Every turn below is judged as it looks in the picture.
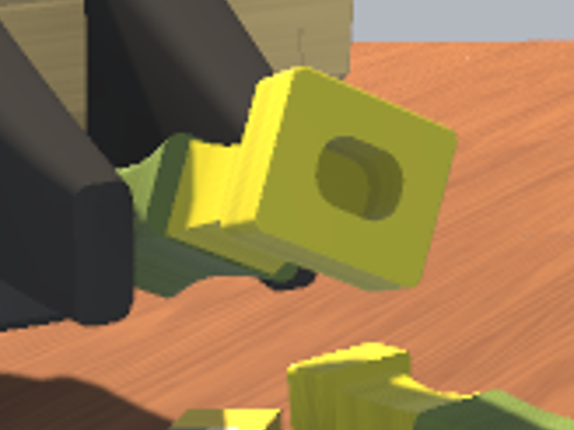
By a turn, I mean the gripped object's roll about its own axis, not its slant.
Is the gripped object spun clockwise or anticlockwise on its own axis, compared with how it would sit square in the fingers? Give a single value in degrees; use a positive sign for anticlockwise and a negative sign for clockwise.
-28
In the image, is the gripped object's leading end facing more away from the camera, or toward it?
toward
